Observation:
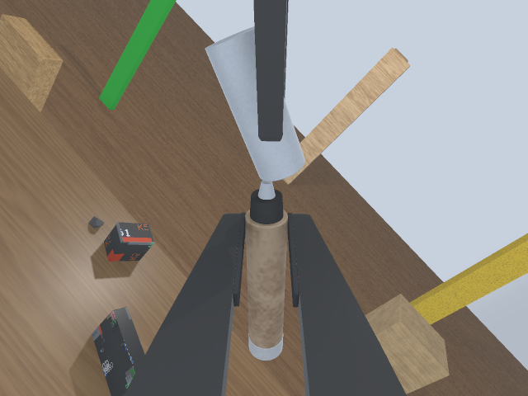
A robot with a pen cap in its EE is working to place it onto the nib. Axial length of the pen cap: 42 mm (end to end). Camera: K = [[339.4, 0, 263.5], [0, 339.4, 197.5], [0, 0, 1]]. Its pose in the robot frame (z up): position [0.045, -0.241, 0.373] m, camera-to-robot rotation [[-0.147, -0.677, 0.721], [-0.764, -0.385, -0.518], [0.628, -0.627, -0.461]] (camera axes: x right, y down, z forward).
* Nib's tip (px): (266, 181)
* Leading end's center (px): (282, 168)
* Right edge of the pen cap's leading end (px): (305, 161)
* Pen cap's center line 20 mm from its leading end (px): (260, 111)
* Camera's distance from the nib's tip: 11.5 cm
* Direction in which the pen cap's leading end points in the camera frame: [0.35, 0.81, 0.48]
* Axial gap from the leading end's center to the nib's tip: 5.6 mm
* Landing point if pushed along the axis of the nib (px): (281, 183)
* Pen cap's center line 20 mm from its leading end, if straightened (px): (284, 107)
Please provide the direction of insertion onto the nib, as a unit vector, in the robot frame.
[-0.22, -0.59, -0.77]
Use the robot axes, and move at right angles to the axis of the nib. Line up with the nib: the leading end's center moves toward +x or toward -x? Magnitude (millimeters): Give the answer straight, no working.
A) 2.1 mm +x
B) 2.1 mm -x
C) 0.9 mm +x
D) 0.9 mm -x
A
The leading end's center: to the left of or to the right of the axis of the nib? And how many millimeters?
5.0 mm right
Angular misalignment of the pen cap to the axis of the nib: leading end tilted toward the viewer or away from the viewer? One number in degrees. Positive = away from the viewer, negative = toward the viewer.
1
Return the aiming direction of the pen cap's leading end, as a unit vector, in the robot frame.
[-0.26, -0.82, -0.51]
